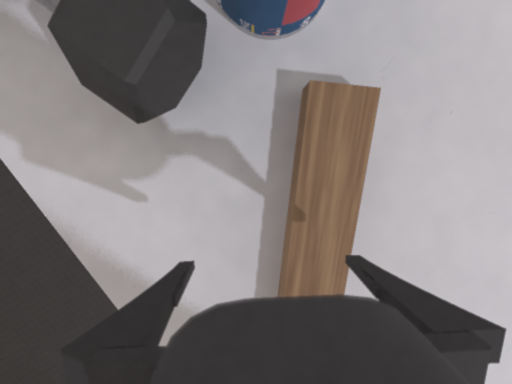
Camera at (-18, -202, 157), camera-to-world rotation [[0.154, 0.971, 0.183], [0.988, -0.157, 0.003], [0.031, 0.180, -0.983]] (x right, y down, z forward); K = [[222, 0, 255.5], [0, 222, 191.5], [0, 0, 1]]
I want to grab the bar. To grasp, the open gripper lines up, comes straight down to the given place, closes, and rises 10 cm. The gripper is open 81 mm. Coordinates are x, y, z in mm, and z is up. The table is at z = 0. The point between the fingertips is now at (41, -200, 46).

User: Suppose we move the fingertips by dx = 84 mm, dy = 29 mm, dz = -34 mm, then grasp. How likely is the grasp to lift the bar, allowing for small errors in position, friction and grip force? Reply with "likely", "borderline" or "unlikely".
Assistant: unlikely

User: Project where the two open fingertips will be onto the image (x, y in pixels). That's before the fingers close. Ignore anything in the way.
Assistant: (266, 337) and (372, 332)

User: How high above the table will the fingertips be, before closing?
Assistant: 12 mm

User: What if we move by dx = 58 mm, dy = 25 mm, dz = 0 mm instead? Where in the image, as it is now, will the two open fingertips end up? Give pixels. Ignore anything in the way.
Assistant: (257, 347) and (394, 341)

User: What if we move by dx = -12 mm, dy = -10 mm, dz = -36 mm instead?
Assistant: (189, 223) and (307, 219)

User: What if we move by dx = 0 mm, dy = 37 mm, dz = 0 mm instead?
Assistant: (263, 253) and (412, 247)

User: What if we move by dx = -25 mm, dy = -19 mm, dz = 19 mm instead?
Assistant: (127, 241) and (316, 234)

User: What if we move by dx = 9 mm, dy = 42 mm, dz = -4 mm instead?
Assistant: (273, 262) and (415, 257)

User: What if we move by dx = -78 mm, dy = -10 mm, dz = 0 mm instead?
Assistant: (139, 116) and (310, 113)

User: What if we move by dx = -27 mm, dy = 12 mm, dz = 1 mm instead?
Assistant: (207, 212) and (364, 207)
